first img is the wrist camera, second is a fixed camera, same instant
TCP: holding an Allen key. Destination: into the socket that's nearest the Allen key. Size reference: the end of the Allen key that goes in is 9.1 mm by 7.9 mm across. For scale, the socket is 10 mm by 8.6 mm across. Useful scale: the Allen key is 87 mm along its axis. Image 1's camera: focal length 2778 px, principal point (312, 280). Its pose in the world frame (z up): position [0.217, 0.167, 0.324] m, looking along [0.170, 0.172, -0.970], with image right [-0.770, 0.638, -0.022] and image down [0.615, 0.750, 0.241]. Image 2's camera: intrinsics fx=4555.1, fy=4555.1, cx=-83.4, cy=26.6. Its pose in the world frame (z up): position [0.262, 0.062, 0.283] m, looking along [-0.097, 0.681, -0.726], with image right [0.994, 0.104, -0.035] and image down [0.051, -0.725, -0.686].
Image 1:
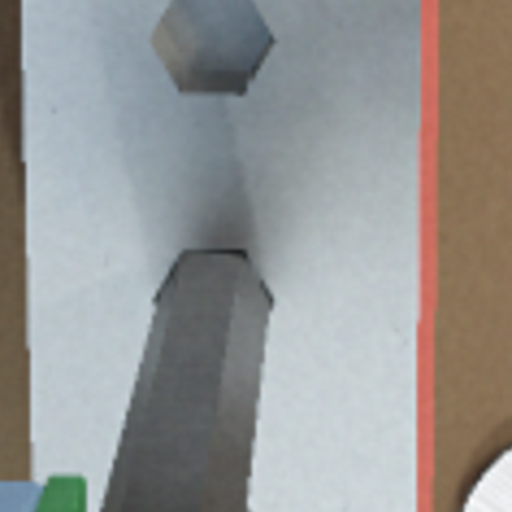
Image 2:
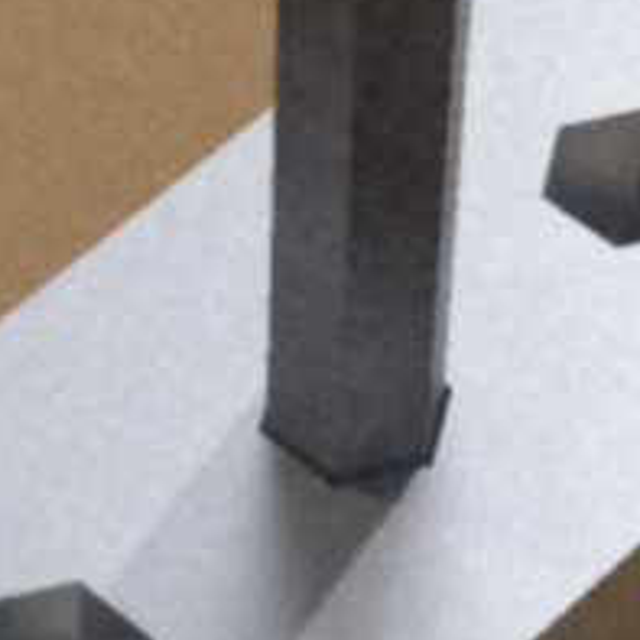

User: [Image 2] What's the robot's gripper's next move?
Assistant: It's lined up and straight, so push it straight in.

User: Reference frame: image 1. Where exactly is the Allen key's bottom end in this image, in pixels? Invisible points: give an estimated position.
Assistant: (213, 301)

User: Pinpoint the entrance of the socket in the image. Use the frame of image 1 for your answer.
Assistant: (213, 301)

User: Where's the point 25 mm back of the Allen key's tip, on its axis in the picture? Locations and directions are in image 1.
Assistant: (196, 389)

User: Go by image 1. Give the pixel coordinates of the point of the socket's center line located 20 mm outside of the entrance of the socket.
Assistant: (198, 369)

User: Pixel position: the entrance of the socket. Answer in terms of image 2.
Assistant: (355, 409)

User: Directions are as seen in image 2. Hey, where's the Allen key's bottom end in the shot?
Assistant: (355, 408)

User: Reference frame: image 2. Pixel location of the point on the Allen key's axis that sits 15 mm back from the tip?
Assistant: (365, 203)

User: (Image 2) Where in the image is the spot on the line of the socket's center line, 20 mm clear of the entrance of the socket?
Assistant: (371, 134)

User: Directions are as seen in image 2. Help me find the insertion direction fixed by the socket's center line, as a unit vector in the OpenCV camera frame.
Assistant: [0.04, 0.69, 0.73]

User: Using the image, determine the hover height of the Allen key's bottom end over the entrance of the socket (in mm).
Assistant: 0 mm

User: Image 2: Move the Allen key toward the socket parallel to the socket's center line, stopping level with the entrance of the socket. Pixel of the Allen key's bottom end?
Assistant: (355, 410)

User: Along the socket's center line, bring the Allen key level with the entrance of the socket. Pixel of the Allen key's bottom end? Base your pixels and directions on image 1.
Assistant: (213, 300)
